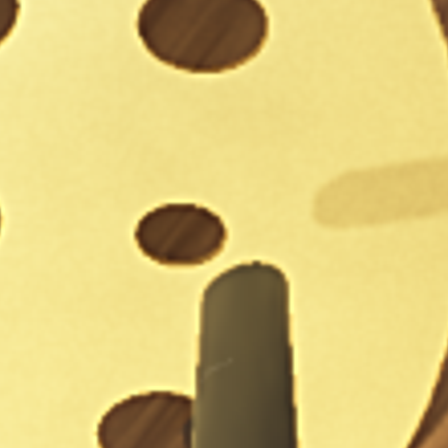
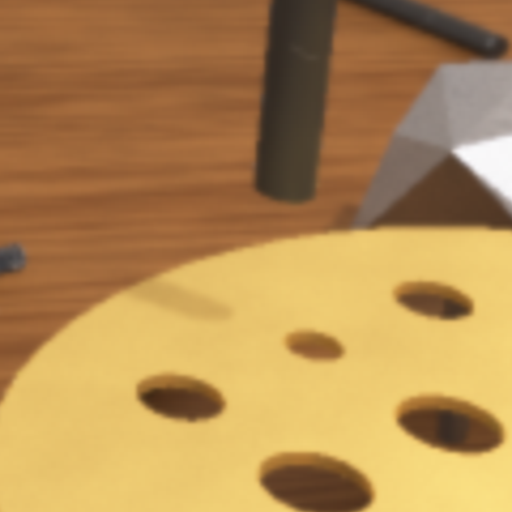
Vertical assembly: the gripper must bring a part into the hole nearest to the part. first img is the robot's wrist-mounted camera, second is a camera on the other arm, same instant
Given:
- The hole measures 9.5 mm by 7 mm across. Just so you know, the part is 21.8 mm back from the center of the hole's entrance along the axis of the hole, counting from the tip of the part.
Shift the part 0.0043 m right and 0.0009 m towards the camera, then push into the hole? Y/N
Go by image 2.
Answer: No. Swing the part's rear end 4° left and 6° away from the camera, pivoting on its leading end. Twist it 31° clockwise, as seen from its rear end. Then make that move, and push it straight in.
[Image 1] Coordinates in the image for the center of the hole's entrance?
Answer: (181, 235)
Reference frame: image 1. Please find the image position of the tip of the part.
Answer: (244, 292)
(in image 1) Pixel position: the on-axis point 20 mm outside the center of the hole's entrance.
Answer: (201, 311)
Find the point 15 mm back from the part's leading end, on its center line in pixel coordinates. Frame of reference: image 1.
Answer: (244, 357)
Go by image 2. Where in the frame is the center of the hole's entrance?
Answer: (314, 345)
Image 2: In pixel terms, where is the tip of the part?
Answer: (284, 193)
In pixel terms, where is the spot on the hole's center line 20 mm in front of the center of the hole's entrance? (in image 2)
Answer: (317, 209)
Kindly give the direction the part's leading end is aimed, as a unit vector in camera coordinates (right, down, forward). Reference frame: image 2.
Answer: [-0.16, 0.84, 0.53]
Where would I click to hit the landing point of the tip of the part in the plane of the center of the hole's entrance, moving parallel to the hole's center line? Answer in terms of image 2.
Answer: (281, 342)
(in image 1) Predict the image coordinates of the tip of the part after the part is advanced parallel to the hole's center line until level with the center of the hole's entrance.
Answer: (217, 212)
